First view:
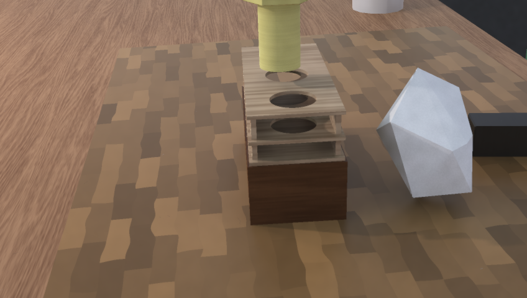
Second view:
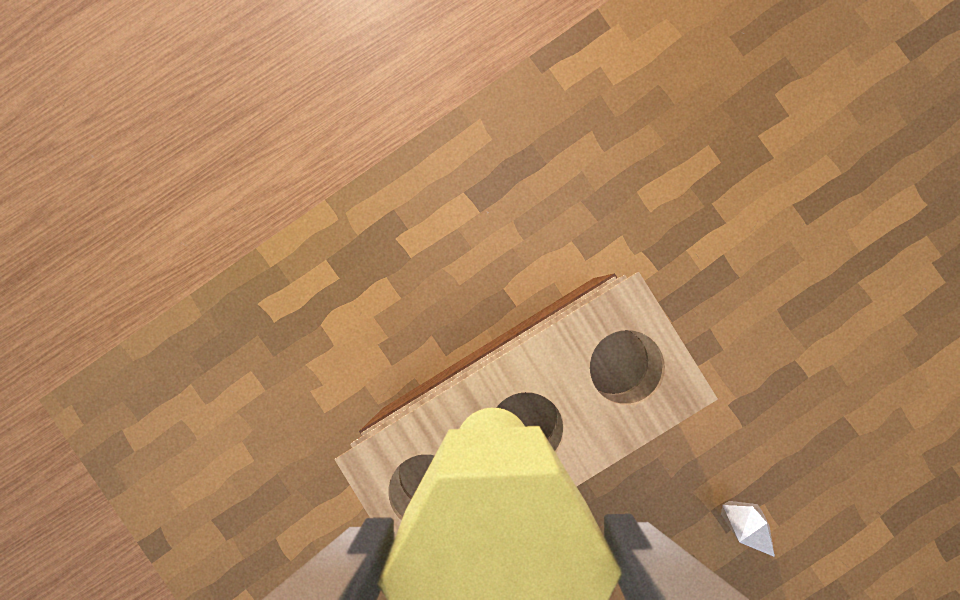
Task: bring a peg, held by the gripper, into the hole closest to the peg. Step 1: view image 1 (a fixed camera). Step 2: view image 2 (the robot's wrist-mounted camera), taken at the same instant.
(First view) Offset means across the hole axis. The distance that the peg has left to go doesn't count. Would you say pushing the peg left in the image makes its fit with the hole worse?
Yes

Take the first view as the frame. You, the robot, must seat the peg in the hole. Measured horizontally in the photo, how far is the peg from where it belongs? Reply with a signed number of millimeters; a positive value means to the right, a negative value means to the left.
-3.9 mm

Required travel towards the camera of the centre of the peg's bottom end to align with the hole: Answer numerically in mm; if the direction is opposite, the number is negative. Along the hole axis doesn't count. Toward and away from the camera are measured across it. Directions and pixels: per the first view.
-11.8

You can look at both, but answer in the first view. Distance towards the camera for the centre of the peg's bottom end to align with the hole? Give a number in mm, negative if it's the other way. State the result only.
-11.8

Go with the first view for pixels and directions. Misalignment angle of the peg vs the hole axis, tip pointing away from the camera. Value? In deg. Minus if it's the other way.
-2

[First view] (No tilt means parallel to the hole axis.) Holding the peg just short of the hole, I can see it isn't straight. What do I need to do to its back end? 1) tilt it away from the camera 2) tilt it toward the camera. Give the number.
2
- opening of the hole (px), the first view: (286, 74)
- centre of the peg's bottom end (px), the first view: (280, 65)
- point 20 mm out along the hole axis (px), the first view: (285, 44)
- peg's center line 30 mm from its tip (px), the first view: (278, 17)
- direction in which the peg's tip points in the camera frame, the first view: [0.03, 0.91, 0.41]
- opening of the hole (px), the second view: (526, 429)
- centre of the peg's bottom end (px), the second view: (492, 444)
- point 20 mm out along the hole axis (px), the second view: (531, 450)
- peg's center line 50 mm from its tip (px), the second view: (497, 527)
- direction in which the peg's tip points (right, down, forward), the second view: [-0.02, 0.02, 1.00]
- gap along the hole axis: 9.8 mm
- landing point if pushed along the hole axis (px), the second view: (492, 435)
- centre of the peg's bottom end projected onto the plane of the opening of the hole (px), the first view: (280, 81)

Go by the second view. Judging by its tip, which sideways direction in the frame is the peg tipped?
Left

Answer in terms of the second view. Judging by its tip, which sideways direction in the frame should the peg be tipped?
Right

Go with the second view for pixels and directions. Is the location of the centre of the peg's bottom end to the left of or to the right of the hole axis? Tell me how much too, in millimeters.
left, 12.4 mm

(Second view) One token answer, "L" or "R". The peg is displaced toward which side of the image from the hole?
L
